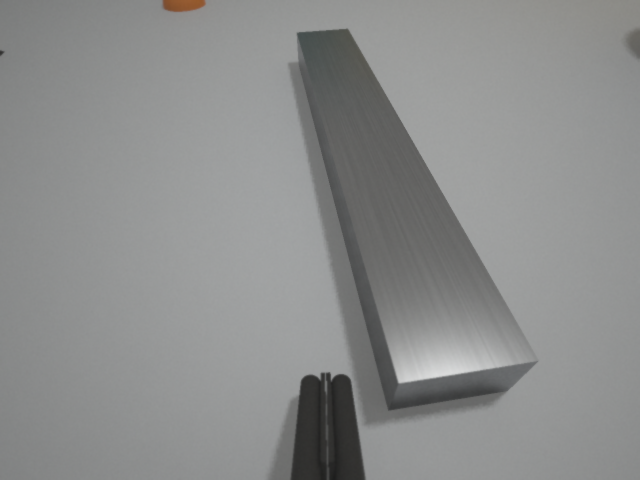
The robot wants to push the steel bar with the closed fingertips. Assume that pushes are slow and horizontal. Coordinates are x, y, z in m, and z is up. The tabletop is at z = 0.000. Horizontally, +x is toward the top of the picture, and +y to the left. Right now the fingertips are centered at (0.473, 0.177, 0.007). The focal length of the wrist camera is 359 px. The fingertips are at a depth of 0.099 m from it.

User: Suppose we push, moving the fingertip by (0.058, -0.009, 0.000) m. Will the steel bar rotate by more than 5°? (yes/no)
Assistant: no
